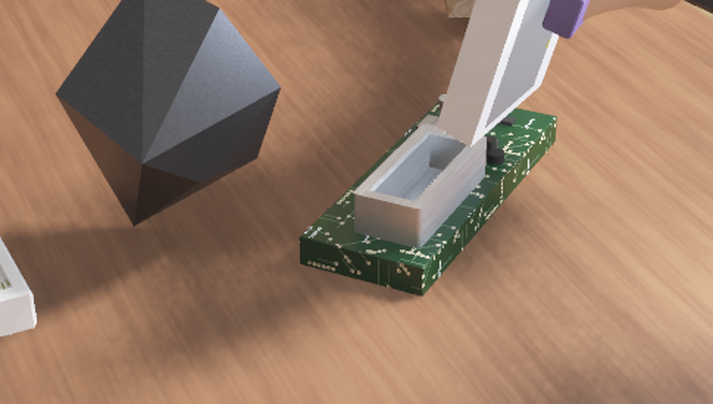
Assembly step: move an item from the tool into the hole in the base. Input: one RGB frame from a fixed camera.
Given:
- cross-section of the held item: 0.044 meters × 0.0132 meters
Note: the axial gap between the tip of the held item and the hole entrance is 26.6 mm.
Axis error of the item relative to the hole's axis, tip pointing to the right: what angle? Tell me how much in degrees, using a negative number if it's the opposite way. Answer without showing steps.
-12.6

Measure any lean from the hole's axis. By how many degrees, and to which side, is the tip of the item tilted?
12.6° to the left

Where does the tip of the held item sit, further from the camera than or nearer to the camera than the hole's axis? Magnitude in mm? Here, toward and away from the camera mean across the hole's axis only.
10.3 mm nearer

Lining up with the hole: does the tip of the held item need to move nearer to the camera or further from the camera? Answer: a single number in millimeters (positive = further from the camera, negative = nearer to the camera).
10.3
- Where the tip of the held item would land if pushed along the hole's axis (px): (485, 180)

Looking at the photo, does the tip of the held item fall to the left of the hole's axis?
No

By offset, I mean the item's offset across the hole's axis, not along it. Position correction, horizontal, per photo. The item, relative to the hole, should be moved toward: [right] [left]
Left
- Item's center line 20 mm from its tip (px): (504, 60)
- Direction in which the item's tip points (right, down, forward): [-0.15, 0.64, 0.76]
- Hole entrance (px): (422, 164)

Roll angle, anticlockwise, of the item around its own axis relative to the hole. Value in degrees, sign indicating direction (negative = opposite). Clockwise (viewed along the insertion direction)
-7.3

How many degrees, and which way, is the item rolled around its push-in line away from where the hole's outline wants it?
7.3° clockwise.

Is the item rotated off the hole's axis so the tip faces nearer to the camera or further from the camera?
Further

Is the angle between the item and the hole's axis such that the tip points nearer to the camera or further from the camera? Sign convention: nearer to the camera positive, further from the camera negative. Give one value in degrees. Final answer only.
-13.0
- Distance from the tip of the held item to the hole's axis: 23.8 mm
